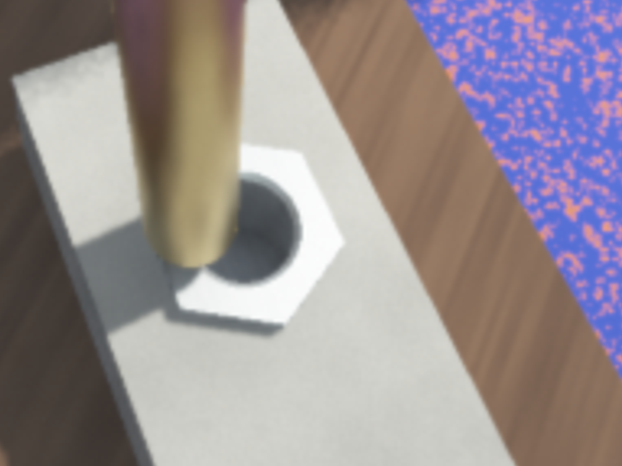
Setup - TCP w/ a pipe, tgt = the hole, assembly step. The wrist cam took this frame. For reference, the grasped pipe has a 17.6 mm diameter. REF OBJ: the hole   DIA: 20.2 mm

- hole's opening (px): (242, 227)
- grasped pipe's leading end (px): (190, 219)
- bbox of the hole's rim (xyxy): [189, 177, 295, 280]
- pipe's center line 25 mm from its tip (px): (187, 169)
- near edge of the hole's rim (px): (233, 279)
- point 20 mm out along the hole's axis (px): (251, 189)
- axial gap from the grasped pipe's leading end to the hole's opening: 8 mm
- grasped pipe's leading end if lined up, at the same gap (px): (246, 212)
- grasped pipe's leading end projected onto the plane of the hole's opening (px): (188, 234)
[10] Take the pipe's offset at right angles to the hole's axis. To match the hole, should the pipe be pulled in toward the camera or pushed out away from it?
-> Pushed out
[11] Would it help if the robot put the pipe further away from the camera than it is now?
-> Yes
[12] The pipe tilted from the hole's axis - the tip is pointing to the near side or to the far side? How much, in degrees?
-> 1° to the far side
